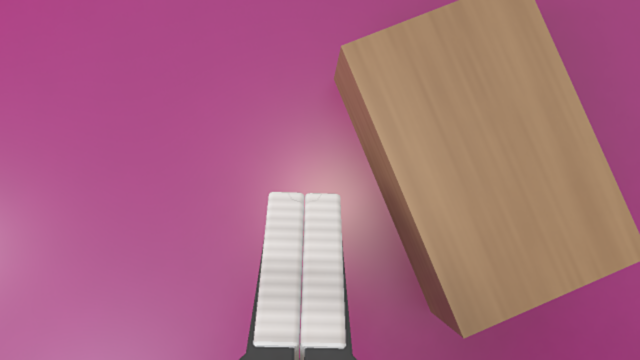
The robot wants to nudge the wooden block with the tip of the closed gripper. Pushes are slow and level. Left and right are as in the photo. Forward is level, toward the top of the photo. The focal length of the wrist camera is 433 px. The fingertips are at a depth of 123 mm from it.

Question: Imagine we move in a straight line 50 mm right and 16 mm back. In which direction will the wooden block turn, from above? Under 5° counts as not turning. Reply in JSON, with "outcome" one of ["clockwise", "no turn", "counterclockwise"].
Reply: {"outcome": "counterclockwise"}

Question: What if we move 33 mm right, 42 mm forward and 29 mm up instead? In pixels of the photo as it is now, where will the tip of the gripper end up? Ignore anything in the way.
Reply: [448, 32]
